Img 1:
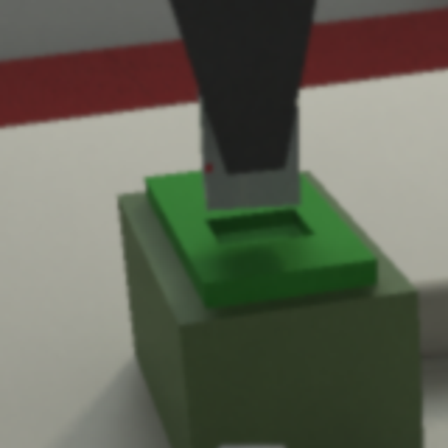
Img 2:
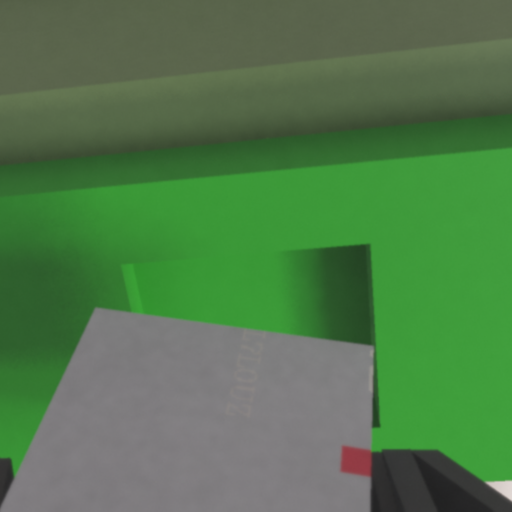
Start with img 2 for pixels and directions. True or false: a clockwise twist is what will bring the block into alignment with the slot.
False
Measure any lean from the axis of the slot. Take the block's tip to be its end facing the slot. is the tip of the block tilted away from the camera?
no
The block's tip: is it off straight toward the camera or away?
Toward, by 2°.
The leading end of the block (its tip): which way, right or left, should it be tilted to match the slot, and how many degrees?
Left, 9°
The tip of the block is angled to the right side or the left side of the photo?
It is angled to the right side.
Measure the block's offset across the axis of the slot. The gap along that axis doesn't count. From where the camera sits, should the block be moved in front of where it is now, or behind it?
behind
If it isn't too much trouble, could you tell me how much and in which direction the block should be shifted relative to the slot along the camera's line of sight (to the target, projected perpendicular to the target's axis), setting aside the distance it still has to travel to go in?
1.3 mm away from the camera
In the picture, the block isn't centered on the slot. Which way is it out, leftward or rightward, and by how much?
Leftward, 2.2 mm
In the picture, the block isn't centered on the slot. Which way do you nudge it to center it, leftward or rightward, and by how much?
Rightward, 2.2 mm
